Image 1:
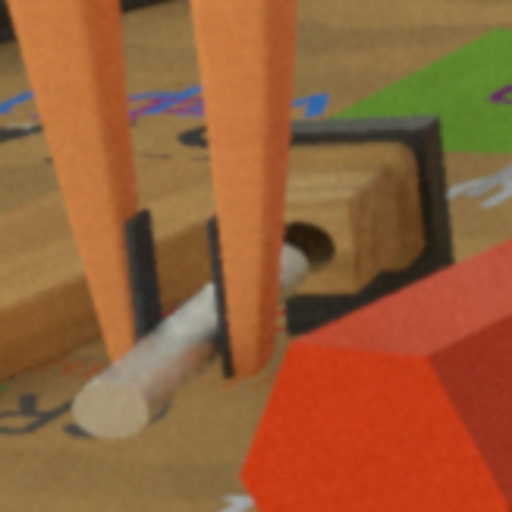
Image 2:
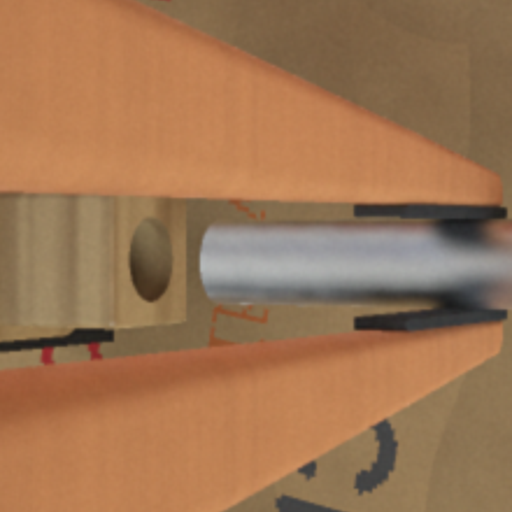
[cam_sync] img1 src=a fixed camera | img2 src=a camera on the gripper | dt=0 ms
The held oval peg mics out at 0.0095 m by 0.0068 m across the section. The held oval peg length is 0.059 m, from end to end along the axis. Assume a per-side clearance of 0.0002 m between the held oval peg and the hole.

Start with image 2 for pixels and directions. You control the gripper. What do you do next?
It's lined up and straight, so guide it straight in.
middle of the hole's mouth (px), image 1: (299, 248)
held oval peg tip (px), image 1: (274, 269)
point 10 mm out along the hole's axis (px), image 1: (275, 269)
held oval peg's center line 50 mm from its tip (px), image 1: (137, 386)
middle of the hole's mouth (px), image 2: (151, 259)
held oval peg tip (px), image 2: (220, 261)
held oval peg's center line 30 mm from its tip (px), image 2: (453, 263)
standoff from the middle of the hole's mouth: 9.7 mm
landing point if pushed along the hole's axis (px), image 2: (151, 261)
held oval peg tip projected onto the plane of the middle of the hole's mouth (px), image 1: (298, 248)
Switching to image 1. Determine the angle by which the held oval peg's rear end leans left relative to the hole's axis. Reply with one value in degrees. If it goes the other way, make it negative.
-0.1
